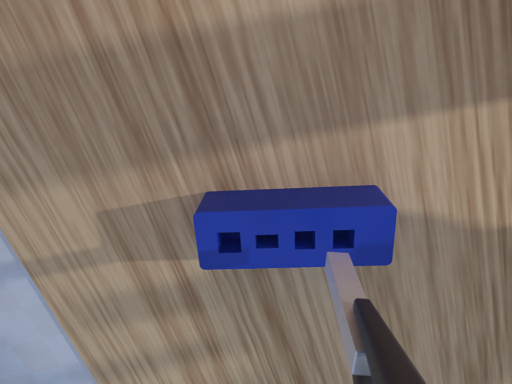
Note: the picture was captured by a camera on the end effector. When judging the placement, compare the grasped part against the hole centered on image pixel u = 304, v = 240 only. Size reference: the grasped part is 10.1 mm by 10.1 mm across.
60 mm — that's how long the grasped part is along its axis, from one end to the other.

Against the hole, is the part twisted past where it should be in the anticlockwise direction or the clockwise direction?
clockwise
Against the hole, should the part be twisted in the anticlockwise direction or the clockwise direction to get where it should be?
anticlockwise
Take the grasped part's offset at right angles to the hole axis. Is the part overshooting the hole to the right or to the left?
right
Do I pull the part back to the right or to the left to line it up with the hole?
left
